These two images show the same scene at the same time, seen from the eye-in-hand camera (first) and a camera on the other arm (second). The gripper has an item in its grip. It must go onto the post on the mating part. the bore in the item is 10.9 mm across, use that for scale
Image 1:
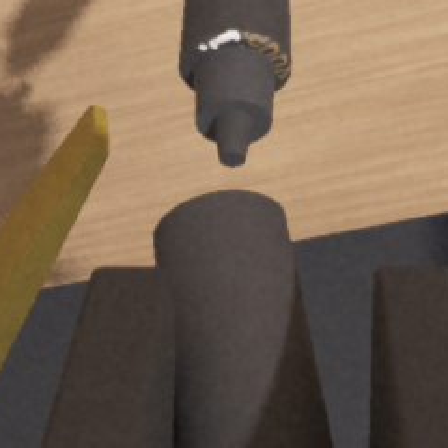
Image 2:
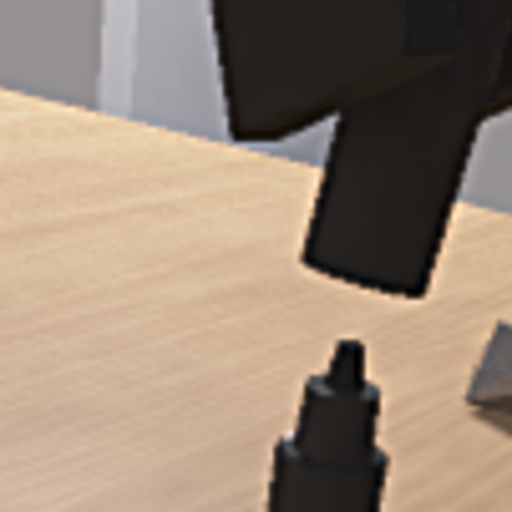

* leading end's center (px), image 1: [219, 226]
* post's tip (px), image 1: [232, 160]
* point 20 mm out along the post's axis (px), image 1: [227, 340]
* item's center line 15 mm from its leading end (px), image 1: [241, 368]
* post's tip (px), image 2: [350, 342]
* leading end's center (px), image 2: [362, 279]
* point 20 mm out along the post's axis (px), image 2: [384, 143]
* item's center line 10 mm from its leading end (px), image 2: [391, 177]
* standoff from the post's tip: 7 mm
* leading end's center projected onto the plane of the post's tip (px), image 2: [350, 347]
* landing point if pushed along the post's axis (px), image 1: [221, 167]
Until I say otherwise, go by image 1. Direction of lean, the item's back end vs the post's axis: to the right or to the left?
right
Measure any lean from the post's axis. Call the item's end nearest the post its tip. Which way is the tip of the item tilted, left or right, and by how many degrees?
Left, 10 degrees
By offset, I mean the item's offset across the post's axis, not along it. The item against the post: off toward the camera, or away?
away
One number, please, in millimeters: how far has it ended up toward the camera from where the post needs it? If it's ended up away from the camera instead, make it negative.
-1 mm
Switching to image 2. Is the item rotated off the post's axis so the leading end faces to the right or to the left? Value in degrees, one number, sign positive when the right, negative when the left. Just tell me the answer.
-7
